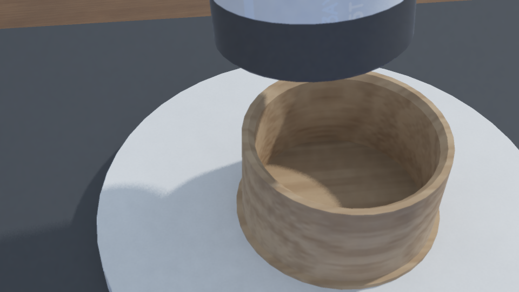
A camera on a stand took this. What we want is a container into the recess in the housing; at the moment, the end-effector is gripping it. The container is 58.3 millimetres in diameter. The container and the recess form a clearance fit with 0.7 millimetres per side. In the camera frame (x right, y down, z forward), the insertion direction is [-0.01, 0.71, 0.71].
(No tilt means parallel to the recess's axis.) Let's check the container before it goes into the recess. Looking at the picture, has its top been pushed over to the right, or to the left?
Left

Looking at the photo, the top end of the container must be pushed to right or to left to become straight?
right

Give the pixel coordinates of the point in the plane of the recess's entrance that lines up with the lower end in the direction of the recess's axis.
(306, 114)

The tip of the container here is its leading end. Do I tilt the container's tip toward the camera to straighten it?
No.

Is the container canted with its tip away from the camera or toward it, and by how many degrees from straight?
Tip toward the camera, 8°

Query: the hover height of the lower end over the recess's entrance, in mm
31 mm

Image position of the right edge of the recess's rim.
(441, 143)

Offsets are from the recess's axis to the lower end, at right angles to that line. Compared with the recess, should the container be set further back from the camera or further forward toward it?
Further forward

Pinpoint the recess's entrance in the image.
(347, 132)

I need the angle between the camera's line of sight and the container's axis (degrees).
63°

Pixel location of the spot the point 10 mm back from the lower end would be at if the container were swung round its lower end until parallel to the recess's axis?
(315, 6)

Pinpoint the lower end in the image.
(312, 35)

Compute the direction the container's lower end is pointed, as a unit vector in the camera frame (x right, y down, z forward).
[0.07, 0.81, 0.59]

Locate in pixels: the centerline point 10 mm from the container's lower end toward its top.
(312, 4)
